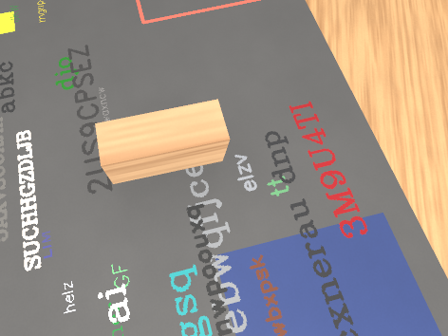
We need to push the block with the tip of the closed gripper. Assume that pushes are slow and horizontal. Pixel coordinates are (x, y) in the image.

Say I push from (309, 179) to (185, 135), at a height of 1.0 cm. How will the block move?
It slides, and turns counterclockwise by about 15° (seen from above).
